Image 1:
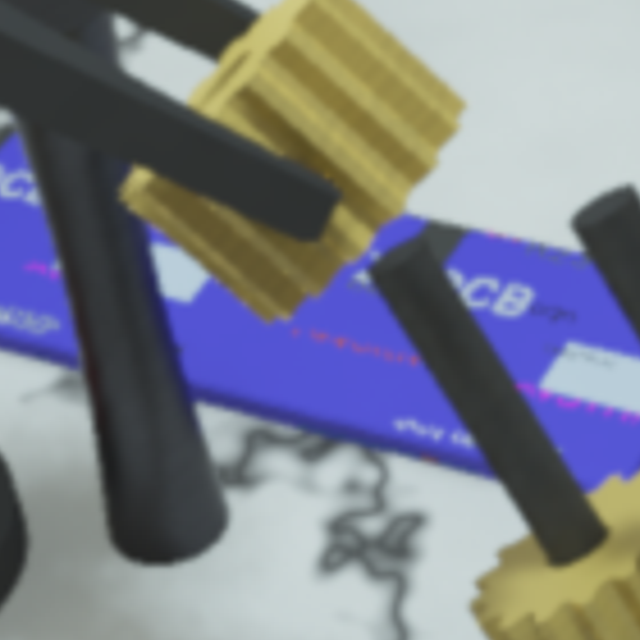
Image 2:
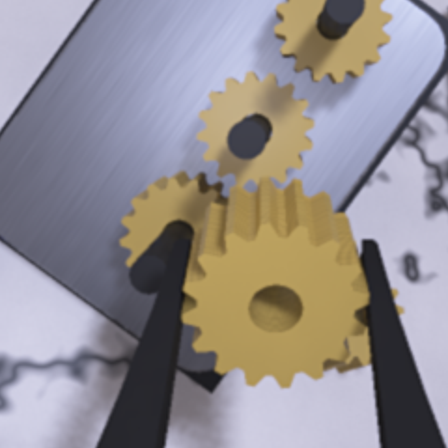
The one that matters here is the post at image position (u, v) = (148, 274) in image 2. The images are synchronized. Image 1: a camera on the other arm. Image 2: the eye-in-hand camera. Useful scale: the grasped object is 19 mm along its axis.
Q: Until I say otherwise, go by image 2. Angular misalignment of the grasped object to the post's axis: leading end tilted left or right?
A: Left
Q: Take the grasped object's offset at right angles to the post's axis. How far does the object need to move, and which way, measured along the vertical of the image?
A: 7.2 mm toward the bottom
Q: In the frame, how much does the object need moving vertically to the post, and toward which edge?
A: 7.2 mm, toward the bottom edge
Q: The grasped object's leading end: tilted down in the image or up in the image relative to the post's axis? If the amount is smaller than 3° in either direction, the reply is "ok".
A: Up
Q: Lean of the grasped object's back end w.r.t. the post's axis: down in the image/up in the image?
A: Down
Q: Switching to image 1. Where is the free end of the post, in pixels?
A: (395, 255)
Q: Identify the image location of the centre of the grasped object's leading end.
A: (364, 210)
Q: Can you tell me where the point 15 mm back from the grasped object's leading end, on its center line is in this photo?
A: (251, 109)
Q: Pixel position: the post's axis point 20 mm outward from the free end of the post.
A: (299, 103)
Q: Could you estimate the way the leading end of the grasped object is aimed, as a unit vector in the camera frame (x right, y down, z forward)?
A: [0.72, 0.64, 0.26]
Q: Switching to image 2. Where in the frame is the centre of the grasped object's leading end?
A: (274, 252)
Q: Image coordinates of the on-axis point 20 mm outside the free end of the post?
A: (127, 302)
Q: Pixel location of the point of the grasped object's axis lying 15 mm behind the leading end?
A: (275, 295)
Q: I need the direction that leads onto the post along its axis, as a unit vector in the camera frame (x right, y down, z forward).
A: [0.01, -0.02, 1.00]
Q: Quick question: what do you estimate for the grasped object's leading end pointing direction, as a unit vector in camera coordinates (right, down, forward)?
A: [-0.02, -0.29, 0.96]
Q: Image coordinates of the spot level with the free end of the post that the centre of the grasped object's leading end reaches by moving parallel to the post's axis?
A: (275, 239)
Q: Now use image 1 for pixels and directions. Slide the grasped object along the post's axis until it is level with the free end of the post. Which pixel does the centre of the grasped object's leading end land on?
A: (429, 314)
